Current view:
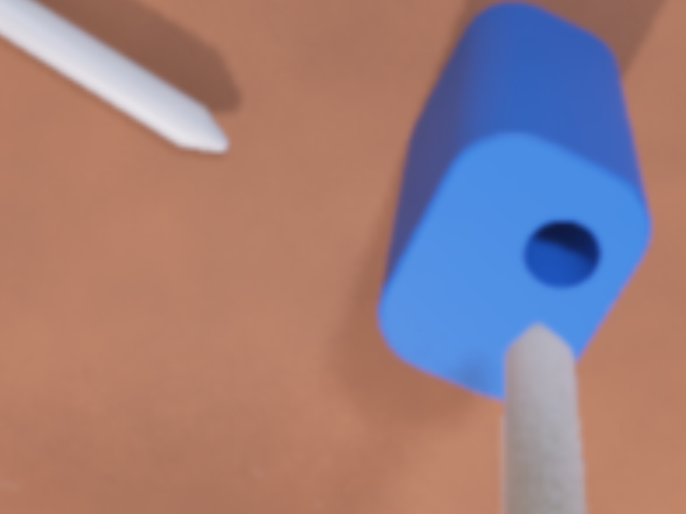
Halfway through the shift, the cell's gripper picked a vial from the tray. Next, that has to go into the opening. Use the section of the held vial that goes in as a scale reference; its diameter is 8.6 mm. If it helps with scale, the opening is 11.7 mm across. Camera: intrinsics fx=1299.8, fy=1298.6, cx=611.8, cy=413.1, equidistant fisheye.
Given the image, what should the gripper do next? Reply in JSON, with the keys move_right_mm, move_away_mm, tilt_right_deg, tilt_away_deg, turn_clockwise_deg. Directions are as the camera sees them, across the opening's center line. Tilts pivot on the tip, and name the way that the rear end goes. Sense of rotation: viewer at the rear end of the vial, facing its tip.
{"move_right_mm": 4.0, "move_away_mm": 5.4, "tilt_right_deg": 0, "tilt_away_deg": 0, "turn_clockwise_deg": 0}
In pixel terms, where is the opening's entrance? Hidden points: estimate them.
[562, 254]
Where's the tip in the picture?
[537, 330]
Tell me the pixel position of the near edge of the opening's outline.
[560, 219]
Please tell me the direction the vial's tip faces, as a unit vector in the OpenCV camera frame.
[-0.07, -0.57, 0.82]
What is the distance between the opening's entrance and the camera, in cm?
19.5 cm
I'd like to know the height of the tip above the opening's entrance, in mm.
31
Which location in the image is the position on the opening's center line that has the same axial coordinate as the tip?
[570, 364]
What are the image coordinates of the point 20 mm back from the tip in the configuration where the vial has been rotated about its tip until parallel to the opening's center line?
[540, 419]
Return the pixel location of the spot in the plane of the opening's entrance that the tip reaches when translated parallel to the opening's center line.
[533, 223]
